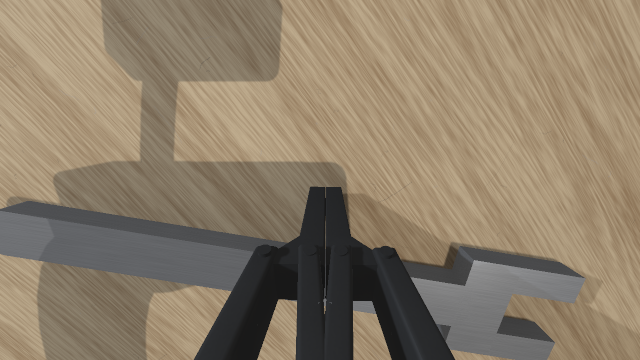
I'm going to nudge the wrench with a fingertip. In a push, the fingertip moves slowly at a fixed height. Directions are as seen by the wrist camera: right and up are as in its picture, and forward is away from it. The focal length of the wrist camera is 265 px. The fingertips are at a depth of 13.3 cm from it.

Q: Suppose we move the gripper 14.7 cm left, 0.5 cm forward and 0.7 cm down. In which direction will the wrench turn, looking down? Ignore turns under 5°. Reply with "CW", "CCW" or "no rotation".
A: no rotation

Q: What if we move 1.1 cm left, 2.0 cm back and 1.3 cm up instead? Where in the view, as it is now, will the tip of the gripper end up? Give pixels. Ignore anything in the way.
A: [300, 174]
